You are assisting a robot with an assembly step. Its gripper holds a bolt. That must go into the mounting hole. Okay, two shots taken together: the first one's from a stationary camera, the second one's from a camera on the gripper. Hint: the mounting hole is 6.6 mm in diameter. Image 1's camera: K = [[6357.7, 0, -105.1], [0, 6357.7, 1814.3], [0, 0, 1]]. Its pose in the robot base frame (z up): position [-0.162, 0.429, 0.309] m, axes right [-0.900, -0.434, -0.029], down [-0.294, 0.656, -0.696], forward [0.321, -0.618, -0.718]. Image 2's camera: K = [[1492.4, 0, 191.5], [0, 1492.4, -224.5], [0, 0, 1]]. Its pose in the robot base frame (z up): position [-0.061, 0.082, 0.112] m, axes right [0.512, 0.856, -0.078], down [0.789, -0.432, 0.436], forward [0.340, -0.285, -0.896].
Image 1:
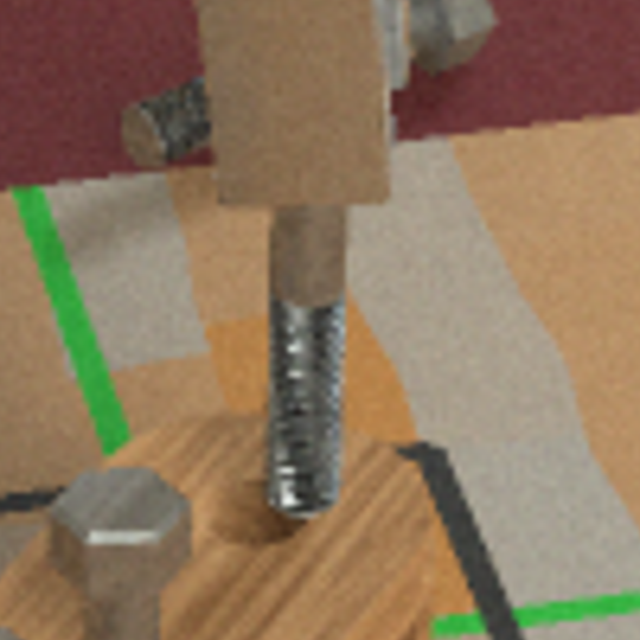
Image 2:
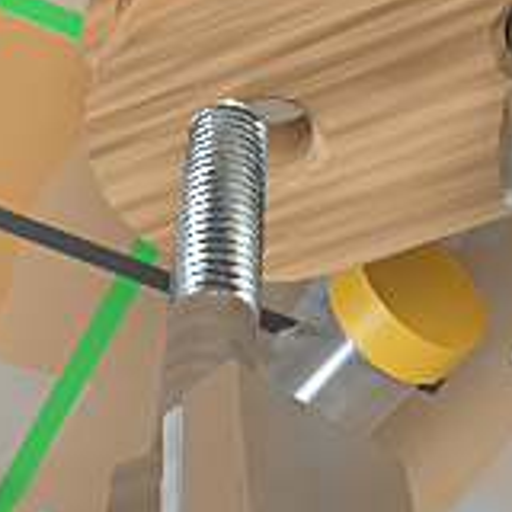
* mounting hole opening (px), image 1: (252, 513)
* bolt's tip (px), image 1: (302, 497)
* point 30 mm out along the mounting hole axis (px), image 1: (256, 175)
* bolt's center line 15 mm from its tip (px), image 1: (306, 332)
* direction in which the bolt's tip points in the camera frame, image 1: [0.03, 0.69, 0.73]
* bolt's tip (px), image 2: (228, 129)
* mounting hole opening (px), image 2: (270, 143)
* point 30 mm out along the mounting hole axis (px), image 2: (253, 484)
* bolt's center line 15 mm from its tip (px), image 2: (216, 277)
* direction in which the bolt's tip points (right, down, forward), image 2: [0.07, -0.43, 0.90]
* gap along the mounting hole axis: 2 mm
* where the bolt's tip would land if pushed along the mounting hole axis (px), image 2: (229, 115)
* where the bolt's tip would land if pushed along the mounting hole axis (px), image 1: (302, 514)
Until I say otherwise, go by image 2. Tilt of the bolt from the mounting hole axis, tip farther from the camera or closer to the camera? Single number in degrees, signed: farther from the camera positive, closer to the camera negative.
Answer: +1
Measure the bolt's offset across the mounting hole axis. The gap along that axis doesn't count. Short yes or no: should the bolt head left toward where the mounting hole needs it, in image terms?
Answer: No
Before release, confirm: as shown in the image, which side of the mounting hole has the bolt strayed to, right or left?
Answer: Left
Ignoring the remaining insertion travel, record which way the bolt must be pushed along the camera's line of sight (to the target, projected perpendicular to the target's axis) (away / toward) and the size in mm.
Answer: Away, 2 mm
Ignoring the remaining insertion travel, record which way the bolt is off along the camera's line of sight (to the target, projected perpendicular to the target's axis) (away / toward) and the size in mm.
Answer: Toward, 2 mm
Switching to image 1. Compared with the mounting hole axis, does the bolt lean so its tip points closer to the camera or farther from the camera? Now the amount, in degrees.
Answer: 1° farther
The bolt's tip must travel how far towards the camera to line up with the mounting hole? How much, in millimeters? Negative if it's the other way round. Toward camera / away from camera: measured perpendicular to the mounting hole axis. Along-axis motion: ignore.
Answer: 0
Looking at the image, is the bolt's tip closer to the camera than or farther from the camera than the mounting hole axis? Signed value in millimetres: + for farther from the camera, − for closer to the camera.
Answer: 0
